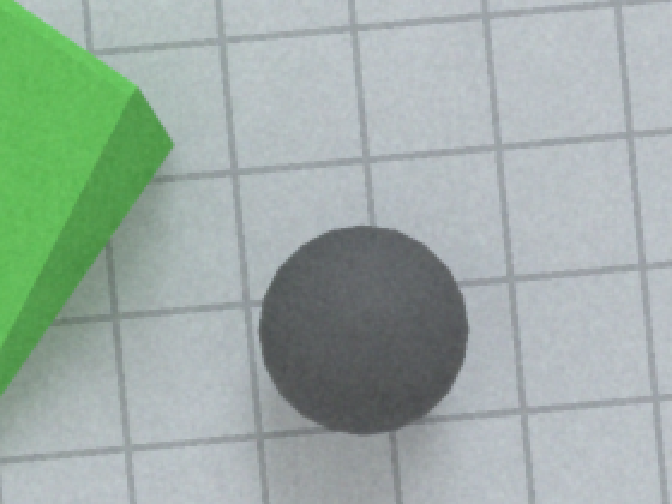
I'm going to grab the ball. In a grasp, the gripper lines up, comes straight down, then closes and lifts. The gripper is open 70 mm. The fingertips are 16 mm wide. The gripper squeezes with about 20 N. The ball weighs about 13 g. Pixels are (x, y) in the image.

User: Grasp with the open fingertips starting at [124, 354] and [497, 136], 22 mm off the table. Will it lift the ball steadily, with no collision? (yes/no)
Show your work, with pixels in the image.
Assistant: Way in: clear.
The fingers overlap it by 10 mm from their tips.
They meet a corner or a slope.
That's too steep for friction to hold.
Answer: no
